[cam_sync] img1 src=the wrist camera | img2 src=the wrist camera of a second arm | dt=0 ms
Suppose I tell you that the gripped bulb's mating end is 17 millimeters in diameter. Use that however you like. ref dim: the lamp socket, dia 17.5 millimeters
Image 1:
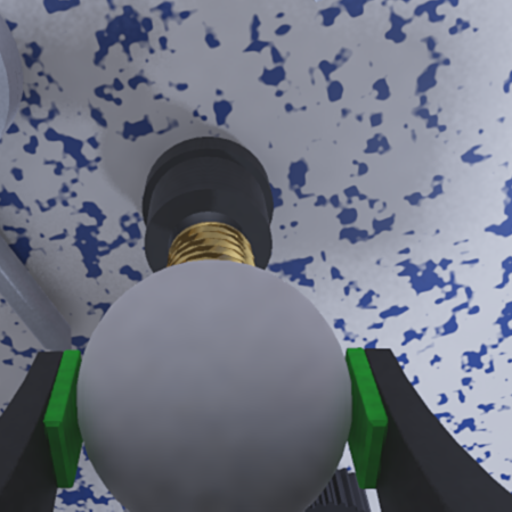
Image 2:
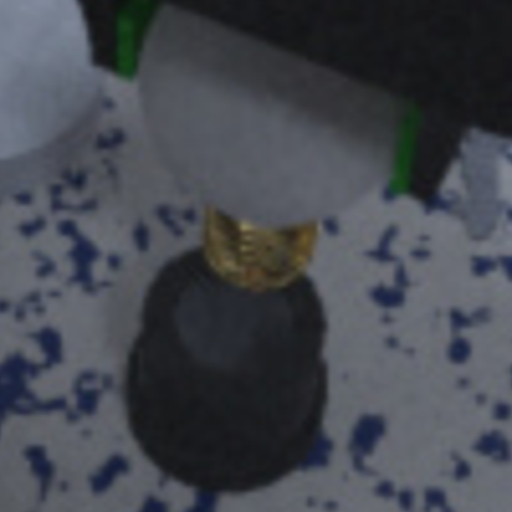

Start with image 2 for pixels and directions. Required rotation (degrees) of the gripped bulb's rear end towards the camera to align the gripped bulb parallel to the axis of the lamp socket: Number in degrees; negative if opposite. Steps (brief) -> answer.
If it were straight, the gripped bulb would be seen about 32° from end-on
It's seen about 34° from end-on
Its rear end leans 34 - 32 = 2° farther from the camera, so its leading end points closer to the camera
Answer: 2
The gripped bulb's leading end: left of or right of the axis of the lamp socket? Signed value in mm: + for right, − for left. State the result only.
2.3
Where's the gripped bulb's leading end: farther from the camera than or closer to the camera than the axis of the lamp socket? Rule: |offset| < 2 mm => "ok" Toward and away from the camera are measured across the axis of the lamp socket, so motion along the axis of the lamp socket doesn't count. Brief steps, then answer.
Image 2: leading end at (258, 244), lamp socket at (233, 321)
Image 1: leading end at (210, 258), lamp socket at (208, 247)
Let g be the gap along the axis, d the offset away from image 2's camera, and s the offset to the right in image 2
s ≈ 2.3 mm
In image 2 it looks 11.6 mm out along the axis: 0.5 g + 0.87 d - 0.01 s = 11.6
In image 1 it looks 2.1 mm out along the axis: 0.5 g - 0.82 d - 0.29 s = 2.1
Solving: g = 14.1 mm, d = 5.2 mm
Answer: farther
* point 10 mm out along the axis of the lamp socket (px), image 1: (208, 271)
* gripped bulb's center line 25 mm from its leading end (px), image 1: (211, 334)
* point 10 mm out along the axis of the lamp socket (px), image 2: (237, 287)
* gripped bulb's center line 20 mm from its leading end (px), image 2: (269, 165)
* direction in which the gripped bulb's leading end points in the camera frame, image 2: [-0.02, 0.62, 0.78]
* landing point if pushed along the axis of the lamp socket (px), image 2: (252, 293)
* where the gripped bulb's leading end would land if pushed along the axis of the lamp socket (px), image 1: (209, 224)
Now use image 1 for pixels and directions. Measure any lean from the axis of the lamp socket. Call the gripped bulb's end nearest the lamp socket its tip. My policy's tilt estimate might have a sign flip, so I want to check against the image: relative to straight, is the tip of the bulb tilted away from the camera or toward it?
The tip is tilted away from the camera.
